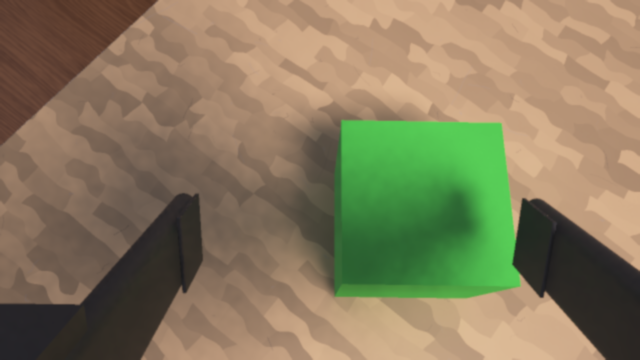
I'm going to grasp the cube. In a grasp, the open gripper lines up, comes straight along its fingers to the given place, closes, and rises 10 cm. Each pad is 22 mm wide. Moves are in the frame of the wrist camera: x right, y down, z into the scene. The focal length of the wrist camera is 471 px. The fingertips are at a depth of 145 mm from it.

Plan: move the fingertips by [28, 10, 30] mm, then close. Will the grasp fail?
No.

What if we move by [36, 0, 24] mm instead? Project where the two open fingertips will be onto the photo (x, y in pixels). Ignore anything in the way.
[317, 220] and [588, 224]
